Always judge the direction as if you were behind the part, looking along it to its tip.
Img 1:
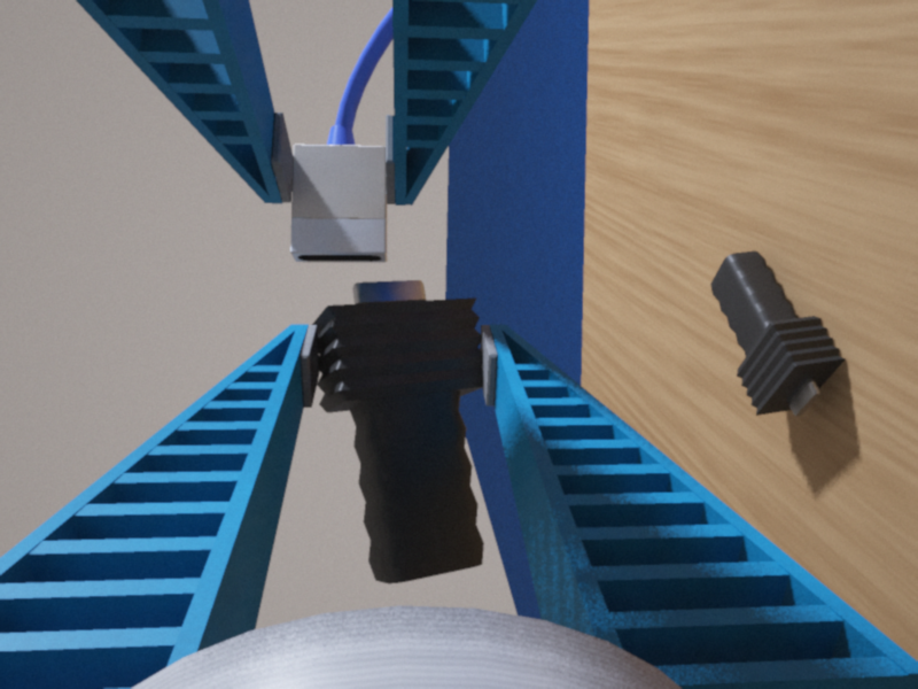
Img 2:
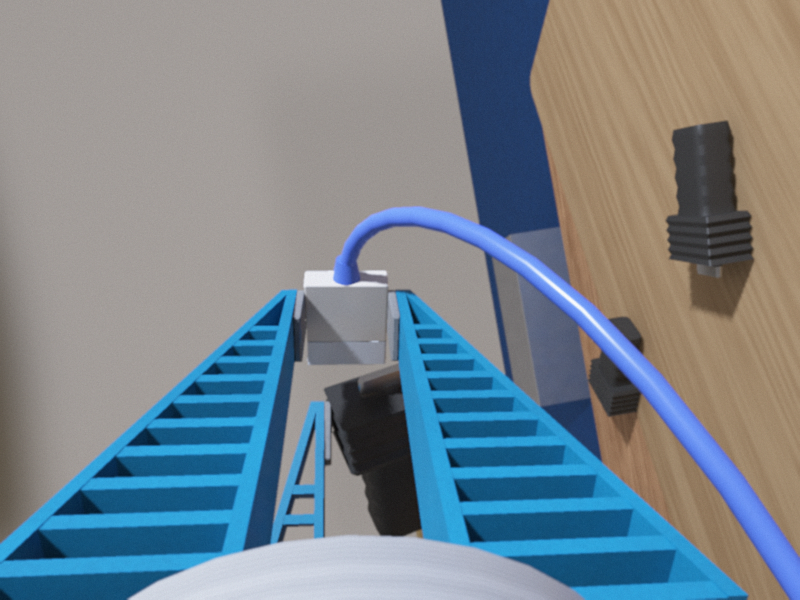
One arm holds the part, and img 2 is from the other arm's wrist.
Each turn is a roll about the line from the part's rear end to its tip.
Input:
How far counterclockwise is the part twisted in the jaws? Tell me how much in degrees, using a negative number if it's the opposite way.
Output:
-18
